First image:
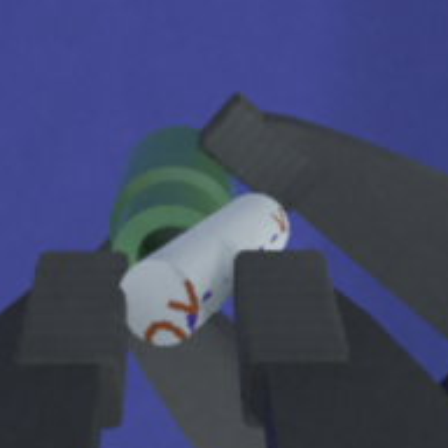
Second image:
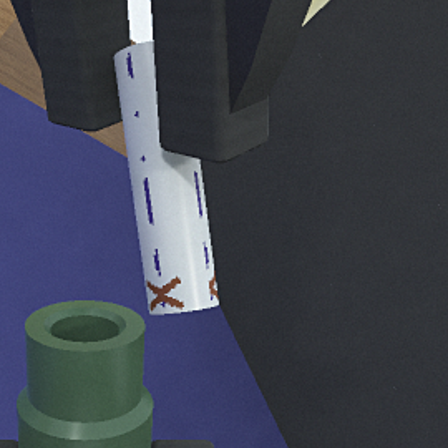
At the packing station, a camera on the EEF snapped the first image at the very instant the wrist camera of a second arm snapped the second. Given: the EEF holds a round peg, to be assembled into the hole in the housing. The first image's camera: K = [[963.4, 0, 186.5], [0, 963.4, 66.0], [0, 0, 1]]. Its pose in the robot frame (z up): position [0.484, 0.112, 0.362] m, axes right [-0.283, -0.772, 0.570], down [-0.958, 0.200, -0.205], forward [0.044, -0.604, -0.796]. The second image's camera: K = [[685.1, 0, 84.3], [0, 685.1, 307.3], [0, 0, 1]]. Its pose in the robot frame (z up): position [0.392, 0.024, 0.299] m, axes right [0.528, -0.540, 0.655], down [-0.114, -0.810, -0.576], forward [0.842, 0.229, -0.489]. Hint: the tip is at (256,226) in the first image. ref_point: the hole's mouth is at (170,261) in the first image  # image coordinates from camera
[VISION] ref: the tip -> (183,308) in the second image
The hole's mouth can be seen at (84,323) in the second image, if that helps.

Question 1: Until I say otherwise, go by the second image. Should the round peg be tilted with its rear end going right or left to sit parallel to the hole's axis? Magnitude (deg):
Right, 10°
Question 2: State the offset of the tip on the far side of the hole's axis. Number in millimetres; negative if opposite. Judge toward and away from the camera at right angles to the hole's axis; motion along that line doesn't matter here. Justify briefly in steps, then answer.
The second image: tip at (183,308), hole at (84,323)
The first image: tip at (256,226), hole at (170,261)
Let g be the gap along the axis, d the offset away from the second image's camera, and s the offset to the right in the second image
s ≈ 12.3 mm
In the second image it looks 1.8 mm out along the axis: 0.91 g + 0.42 d - 0.03 s = 1.8
In the first image it looks 10.3 mm across the axis (right is positive): -0.78 d + 0.63 s = 10.3
Solving: g = 3.9 mm, d = -3.3 mm
Final answer: -3.3
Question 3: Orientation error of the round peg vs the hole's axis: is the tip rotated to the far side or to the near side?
Near side
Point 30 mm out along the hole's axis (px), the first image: (158,380)
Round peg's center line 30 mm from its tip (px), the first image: (161,300)
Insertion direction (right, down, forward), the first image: [0.02, -0.20, 0.98]
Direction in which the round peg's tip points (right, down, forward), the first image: [0.37, -0.09, 0.92]
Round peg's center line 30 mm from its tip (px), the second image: (149,58)
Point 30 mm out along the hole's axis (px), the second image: (84,80)
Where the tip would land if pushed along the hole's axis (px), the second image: (182,338)
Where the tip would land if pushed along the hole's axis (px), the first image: (254,215)
